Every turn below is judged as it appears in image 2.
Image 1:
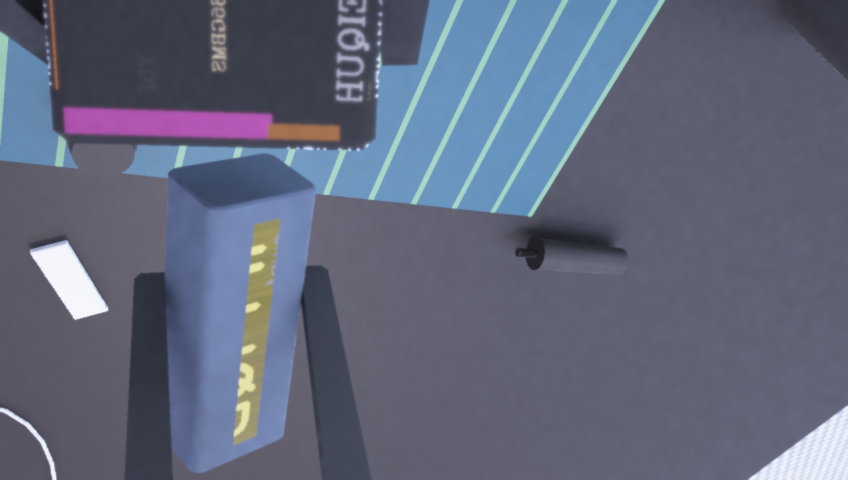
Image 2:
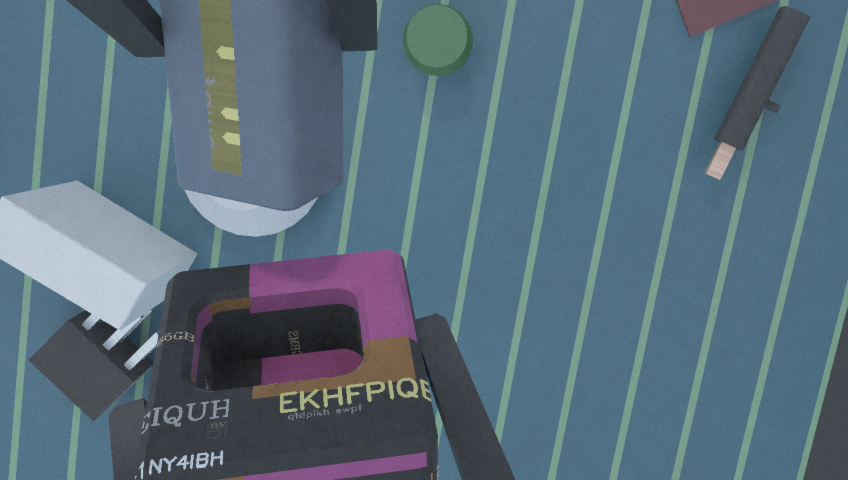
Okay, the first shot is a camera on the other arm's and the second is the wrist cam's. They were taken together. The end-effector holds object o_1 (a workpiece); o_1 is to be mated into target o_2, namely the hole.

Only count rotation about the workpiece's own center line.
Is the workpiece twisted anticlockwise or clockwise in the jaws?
Clockwise
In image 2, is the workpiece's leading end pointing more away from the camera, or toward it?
Away
